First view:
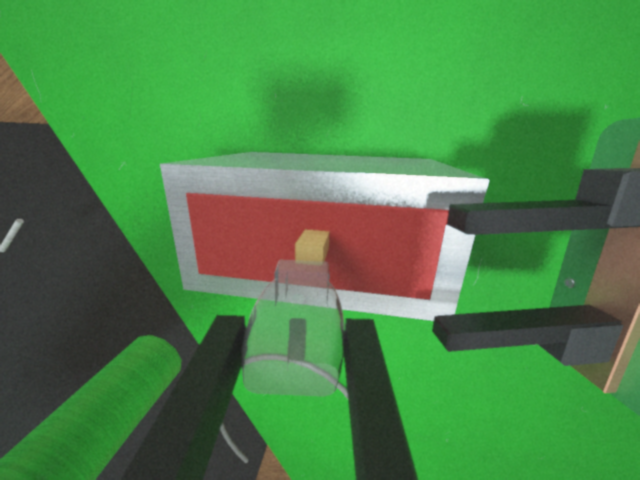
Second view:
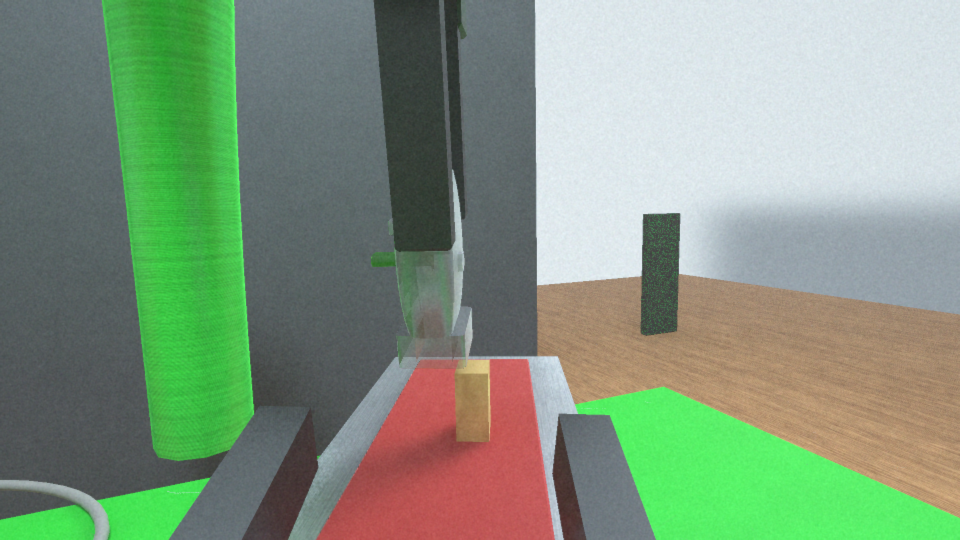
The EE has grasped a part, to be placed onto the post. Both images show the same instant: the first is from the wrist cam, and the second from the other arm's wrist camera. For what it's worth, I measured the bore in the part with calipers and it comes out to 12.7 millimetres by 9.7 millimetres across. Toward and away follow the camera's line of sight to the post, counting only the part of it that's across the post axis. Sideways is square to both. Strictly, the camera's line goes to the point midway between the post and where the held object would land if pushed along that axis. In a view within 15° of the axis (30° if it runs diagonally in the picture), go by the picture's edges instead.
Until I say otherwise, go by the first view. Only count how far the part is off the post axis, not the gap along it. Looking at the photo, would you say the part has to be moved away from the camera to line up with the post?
No

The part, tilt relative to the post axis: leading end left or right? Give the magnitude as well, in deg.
9 degrees left

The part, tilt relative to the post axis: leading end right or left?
Left

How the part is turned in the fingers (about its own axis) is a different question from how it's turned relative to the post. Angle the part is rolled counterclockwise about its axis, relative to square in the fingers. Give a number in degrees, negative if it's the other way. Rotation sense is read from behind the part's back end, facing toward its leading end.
-1
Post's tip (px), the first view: [308, 255]
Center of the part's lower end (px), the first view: [303, 279]
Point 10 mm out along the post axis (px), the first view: [303, 265]
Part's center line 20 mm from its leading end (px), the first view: [299, 308]
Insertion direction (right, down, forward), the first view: [0.17, -0.36, 0.92]
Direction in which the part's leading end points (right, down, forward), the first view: [0.01, -0.37, 0.93]
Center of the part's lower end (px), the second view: [438, 351]
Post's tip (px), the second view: [472, 366]
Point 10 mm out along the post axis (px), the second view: [471, 330]
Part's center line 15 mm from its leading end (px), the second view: [434, 300]
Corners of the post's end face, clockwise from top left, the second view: [458, 360], [489, 359], [487, 373], [454, 373]
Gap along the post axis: 3.8 mm
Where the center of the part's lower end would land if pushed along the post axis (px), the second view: [438, 364]
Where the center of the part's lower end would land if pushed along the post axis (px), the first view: [305, 274]

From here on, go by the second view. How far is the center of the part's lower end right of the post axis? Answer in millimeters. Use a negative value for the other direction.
-9.4

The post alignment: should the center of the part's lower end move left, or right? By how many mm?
9.4 mm right
